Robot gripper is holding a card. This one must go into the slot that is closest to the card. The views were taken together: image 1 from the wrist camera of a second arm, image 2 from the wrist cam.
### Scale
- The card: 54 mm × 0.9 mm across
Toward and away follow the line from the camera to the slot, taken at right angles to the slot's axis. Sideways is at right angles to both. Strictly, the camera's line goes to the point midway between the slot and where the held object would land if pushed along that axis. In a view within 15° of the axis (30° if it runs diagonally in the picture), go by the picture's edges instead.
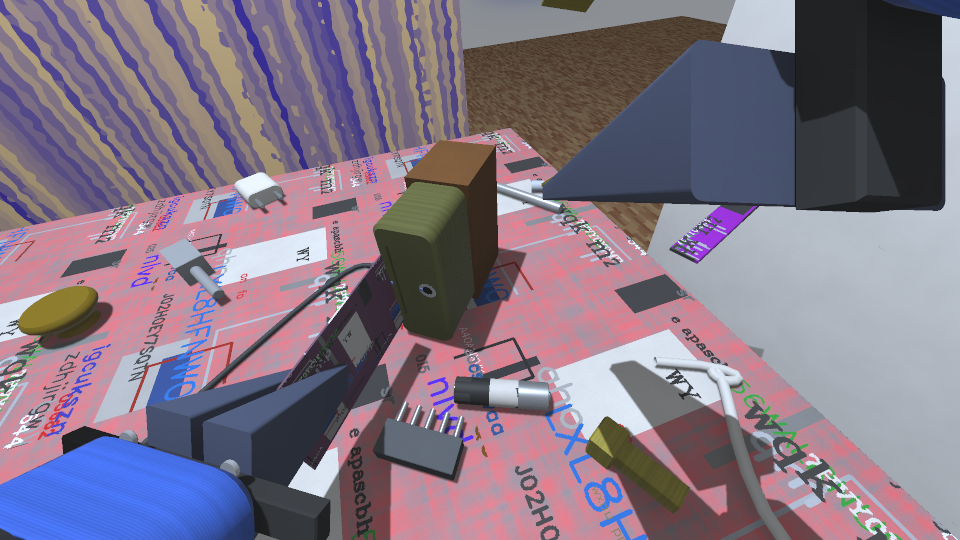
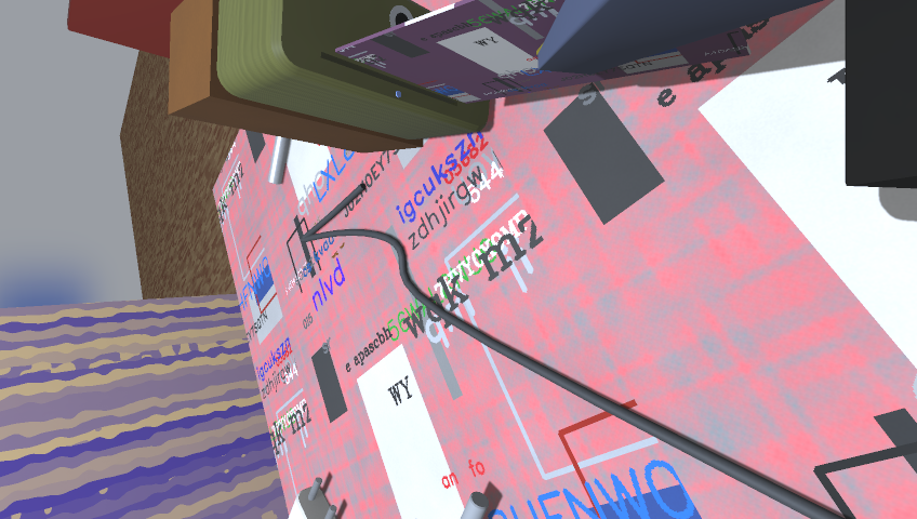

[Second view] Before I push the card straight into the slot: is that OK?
Yes. It's lined up and straight, so guide it straight in.
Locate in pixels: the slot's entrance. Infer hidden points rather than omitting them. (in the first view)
[397, 283]
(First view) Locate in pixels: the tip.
[393, 290]
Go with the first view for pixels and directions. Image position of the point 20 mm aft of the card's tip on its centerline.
[374, 318]
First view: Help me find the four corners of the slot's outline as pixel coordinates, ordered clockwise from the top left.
[385, 247], [388, 247], [407, 314], [405, 313]
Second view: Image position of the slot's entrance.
[398, 82]
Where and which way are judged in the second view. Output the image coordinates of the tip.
[410, 80]
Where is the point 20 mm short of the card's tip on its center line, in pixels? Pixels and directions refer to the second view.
[457, 68]
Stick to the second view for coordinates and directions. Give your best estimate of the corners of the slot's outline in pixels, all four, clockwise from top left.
[323, 52], [456, 101], [456, 105], [323, 58]
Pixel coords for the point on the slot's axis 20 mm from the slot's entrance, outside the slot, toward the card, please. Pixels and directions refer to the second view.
[442, 71]
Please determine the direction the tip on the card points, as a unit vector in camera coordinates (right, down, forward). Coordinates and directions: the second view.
[-0.74, -0.10, 0.66]
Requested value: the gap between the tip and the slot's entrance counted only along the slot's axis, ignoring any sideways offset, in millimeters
5
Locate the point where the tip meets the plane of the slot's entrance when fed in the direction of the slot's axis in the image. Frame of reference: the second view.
[399, 83]
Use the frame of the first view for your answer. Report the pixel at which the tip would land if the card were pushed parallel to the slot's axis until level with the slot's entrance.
[397, 284]
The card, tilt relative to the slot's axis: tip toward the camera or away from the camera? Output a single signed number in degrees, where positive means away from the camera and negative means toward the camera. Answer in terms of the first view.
-1
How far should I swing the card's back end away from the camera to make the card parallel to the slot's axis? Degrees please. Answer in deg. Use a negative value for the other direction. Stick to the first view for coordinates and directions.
-1
